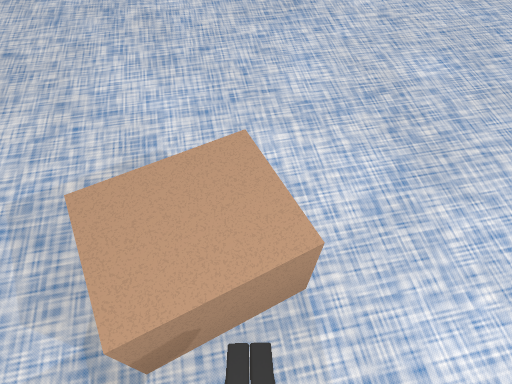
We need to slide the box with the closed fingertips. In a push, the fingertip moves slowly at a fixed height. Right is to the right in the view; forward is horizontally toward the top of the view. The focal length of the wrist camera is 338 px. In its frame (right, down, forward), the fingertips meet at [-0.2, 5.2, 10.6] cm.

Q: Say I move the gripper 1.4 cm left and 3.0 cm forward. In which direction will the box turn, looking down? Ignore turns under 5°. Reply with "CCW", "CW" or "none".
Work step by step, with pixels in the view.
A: The push goes from [249, 358] to [211, 265].
In the view, it goes mostly up.
The center of mass is at [197, 247]. Projected to the push's height, it's at [192, 227].
The push's line passes through the center of mass.
Pushing up, through the center of mass, slides it with almost no turn.
Answer: none

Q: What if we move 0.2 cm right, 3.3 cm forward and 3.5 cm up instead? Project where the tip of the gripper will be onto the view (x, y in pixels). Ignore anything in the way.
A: [258, 208]

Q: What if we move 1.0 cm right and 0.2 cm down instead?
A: [281, 359]
